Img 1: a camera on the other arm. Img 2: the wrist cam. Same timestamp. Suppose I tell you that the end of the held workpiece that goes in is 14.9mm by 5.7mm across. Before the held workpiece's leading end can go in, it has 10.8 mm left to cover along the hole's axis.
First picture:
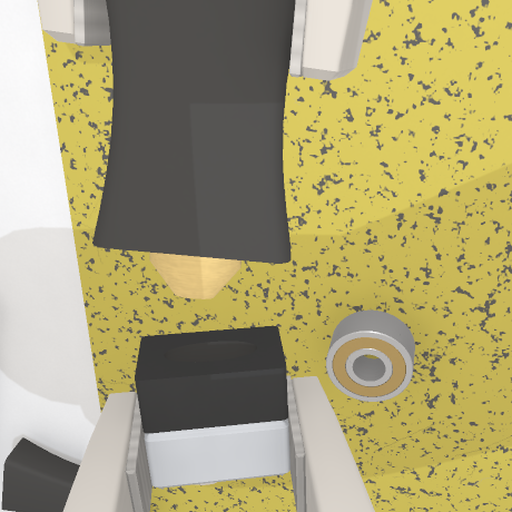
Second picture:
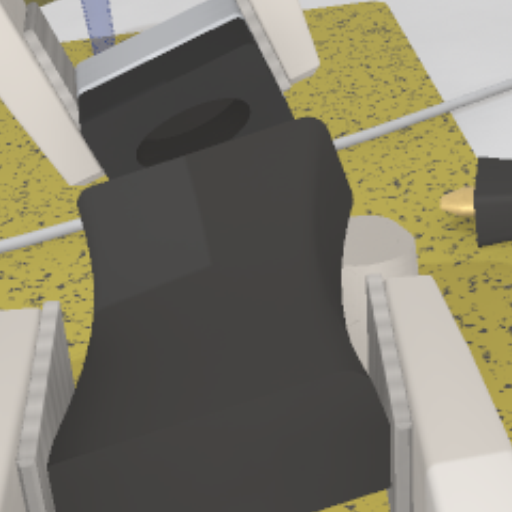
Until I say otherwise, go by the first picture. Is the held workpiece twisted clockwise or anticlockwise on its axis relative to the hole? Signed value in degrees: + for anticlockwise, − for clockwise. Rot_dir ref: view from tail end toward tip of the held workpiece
-5
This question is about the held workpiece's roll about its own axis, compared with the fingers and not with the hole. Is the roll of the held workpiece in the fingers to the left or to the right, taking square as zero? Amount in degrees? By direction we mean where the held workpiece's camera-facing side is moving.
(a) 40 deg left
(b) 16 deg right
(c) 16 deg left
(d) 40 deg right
b
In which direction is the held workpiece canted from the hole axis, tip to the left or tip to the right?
Left
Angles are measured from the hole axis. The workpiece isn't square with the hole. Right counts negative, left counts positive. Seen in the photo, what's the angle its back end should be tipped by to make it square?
8°
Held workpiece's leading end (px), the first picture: [194, 295]
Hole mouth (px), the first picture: [210, 351]
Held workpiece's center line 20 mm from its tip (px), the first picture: [199, 177]
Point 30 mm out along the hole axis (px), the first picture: [194, 182]
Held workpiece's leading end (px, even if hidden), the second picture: [216, 162]
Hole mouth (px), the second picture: [193, 133]
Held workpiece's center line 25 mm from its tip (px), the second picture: [219, 275]
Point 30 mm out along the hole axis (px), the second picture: [222, 240]
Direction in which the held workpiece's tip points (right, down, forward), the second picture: [-0.15, -0.51, 0.85]
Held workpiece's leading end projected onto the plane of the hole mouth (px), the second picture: [206, 128]
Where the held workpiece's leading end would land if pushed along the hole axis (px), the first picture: [200, 351]
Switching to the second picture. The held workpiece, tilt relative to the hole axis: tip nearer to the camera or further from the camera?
Nearer
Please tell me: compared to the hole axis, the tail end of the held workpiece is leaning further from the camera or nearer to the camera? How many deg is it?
3 deg further
